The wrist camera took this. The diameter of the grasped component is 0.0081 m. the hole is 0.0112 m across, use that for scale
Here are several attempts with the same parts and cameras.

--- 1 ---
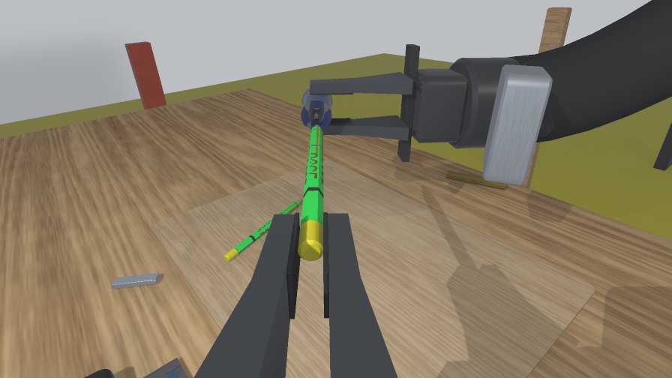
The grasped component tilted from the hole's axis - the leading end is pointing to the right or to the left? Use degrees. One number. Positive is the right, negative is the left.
0
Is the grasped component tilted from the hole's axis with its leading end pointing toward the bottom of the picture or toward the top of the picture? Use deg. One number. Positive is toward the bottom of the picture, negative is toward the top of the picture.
0
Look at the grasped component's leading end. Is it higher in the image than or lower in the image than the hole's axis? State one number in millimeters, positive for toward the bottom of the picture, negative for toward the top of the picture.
-1.1
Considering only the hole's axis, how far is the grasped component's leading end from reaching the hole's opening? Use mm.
Hard to tell when looking along the axis: about 15 to 43 mm. A side view would settle it.

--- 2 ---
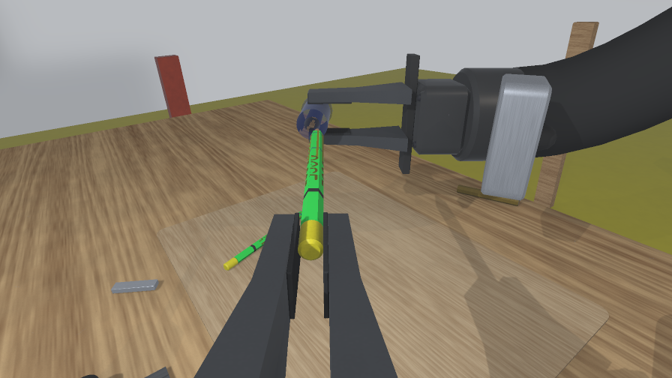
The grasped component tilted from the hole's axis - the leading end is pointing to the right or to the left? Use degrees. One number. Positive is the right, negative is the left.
-3
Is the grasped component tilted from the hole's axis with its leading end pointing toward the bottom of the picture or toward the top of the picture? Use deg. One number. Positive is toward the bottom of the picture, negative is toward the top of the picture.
-1
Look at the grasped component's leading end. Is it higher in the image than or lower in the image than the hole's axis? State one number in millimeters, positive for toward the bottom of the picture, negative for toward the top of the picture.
-2.4
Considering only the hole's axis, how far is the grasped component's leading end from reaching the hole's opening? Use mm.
Hard to tell from this far: about 9 to 36 mm. A closer look would help.

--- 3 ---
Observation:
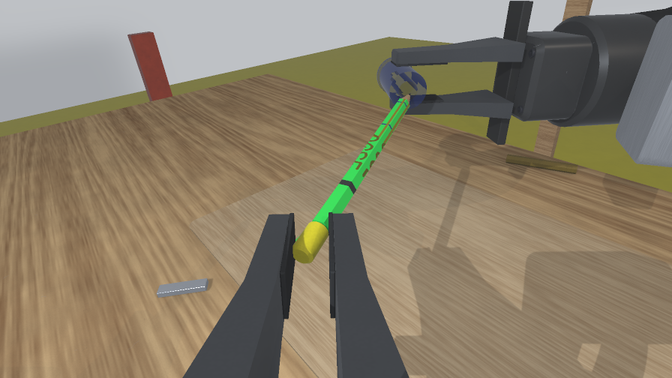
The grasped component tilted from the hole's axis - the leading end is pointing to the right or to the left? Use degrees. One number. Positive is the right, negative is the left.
25
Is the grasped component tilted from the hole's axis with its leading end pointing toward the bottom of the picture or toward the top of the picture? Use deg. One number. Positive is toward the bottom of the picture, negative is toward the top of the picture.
-9
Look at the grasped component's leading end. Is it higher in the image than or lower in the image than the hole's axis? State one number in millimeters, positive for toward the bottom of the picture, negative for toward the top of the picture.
1.7
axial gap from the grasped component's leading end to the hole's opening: 0.3 mm

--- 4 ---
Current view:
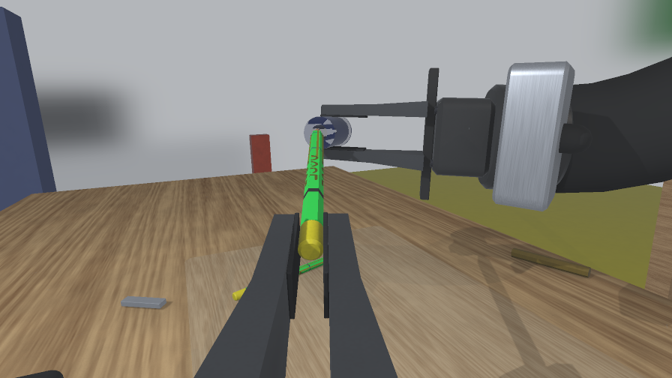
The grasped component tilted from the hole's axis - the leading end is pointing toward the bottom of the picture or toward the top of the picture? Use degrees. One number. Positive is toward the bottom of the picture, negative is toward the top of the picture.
-16
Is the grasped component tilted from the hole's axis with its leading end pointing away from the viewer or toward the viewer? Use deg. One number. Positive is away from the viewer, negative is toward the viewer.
15
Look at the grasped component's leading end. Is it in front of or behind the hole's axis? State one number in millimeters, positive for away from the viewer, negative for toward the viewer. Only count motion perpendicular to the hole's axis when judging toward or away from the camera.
-1.7
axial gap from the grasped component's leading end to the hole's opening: 8.5 mm

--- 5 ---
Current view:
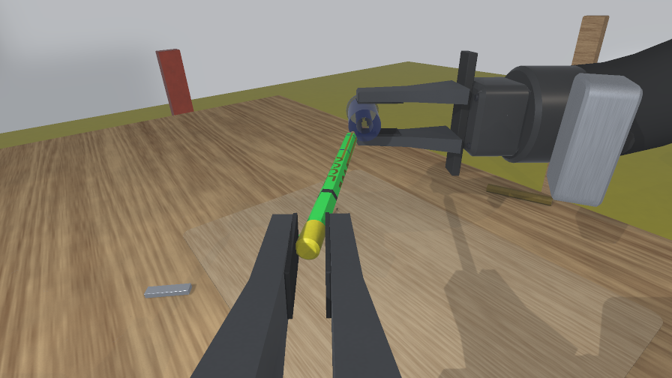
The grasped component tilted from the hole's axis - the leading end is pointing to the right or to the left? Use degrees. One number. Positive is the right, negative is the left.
7
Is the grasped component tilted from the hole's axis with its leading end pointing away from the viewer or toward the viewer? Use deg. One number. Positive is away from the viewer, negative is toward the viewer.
1
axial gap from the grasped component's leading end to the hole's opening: 10.2 mm

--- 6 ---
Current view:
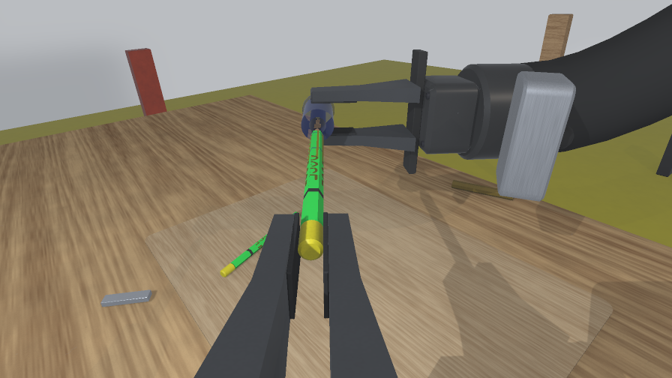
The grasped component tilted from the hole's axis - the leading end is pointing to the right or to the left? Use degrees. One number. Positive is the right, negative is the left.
0
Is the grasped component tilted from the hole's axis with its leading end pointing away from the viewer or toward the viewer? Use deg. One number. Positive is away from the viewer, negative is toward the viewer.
0
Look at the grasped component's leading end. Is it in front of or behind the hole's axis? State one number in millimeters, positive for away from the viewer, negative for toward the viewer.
0.0
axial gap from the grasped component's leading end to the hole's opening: 7.4 mm

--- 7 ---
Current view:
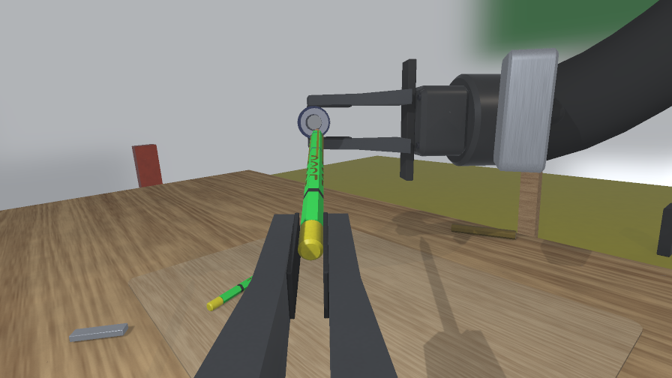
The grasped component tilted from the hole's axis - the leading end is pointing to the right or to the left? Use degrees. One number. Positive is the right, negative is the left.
1
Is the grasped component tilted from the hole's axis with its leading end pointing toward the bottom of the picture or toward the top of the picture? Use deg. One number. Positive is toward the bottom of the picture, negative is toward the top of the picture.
-15
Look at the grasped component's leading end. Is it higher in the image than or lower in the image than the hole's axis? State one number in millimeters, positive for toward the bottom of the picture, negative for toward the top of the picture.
3.9
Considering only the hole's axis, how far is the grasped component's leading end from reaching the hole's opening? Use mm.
Hard to tell when looking along the axis: about 2 to 28 mm. A side view would settle it.

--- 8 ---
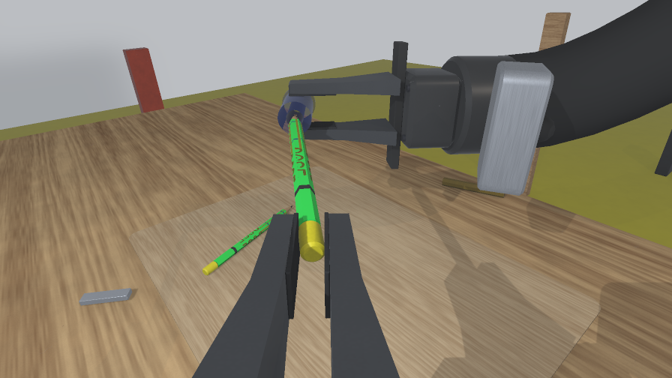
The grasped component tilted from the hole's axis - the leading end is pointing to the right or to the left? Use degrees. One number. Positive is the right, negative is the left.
-6
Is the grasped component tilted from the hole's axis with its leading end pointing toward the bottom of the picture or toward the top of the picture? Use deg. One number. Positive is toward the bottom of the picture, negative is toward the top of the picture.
-4
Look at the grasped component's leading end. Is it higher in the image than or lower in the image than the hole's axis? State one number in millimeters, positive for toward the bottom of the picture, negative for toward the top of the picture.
-2.8
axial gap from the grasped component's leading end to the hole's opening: 4.4 mm
